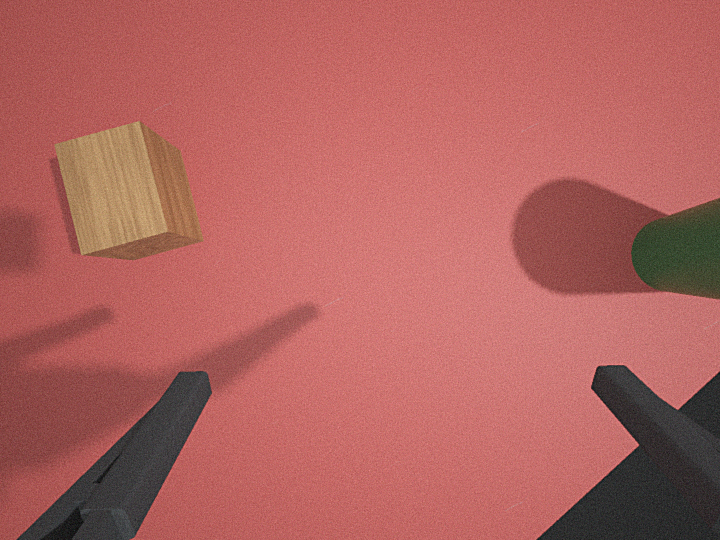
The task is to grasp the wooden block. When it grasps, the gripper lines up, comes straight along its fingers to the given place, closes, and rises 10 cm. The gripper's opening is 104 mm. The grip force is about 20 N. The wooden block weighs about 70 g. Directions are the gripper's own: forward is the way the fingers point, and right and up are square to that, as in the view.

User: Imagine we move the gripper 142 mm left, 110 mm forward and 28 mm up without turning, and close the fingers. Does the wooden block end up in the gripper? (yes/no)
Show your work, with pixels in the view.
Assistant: Open fingertips: (12, 203) and (209, 199)
Their height above the table: 39 mm
Way in: clear.
The fingers overlap it by 5 mm from their tips.
Width at the pads: 48 mm
Once gripped, the pads press on it about 10° from head-on.
Weight: about 70 g
Center of mass: (136, 197)
The pads can hold that.
Answer: yes
